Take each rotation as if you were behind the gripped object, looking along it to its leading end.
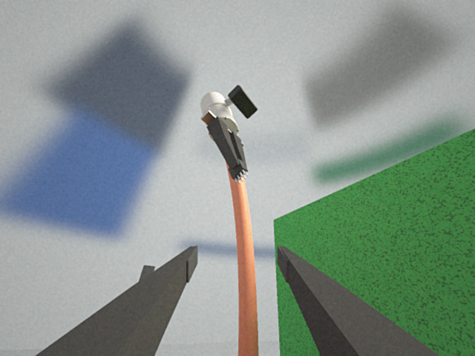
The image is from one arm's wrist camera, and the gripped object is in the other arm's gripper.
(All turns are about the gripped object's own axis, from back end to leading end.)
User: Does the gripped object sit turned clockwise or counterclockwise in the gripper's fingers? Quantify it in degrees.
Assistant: Clockwise, 6 deg
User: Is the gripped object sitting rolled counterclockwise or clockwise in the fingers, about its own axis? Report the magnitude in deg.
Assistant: Clockwise, 6 deg
